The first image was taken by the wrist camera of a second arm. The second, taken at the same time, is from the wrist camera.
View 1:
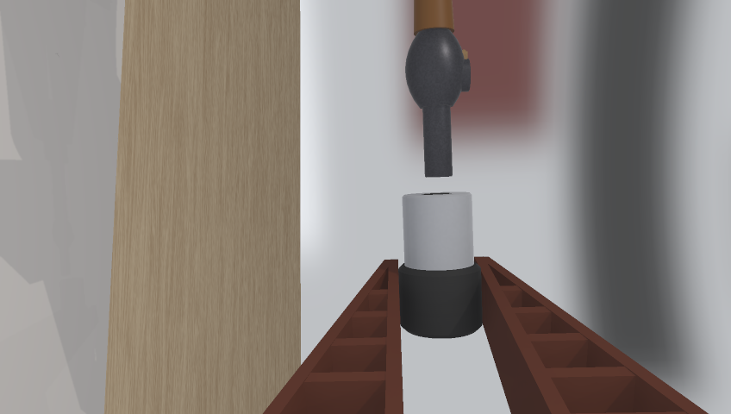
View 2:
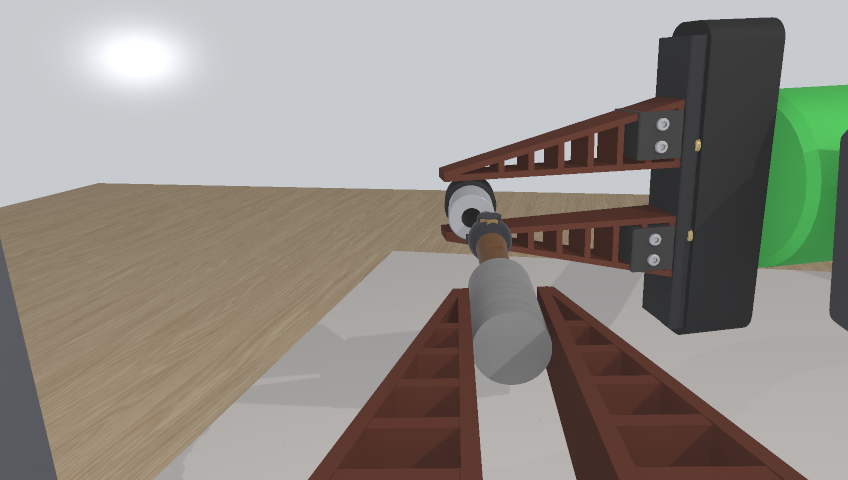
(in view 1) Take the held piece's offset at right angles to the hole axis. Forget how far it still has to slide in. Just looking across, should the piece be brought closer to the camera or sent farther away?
farther away

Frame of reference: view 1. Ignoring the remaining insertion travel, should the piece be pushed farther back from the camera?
Yes.

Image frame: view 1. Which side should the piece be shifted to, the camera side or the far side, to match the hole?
The far side, 4.4 mm.
